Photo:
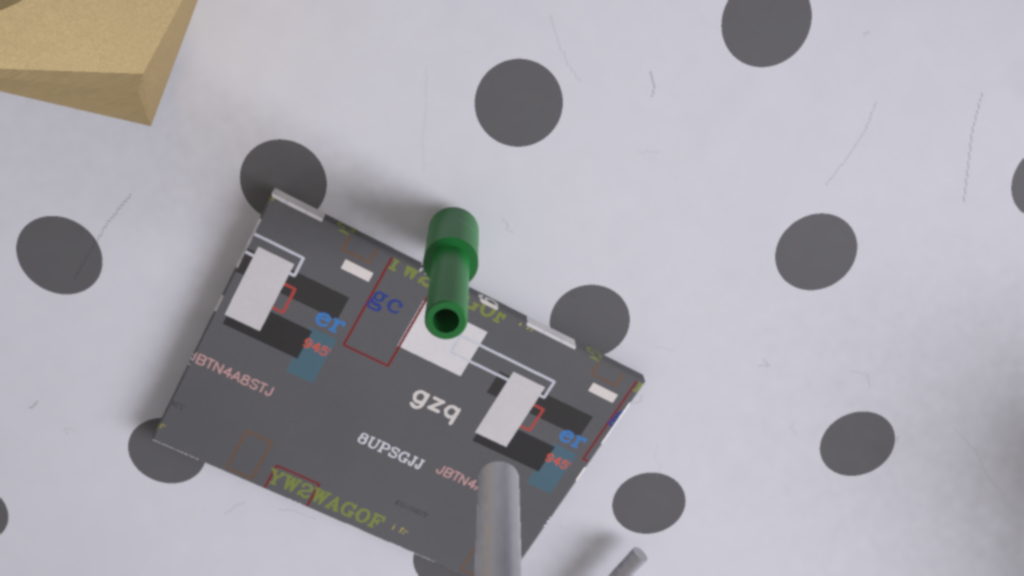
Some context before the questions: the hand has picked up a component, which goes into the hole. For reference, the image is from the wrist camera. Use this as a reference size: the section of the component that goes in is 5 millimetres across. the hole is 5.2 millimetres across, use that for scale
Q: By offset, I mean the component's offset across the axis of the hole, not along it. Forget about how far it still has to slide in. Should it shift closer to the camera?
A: No

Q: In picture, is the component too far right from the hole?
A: Yes
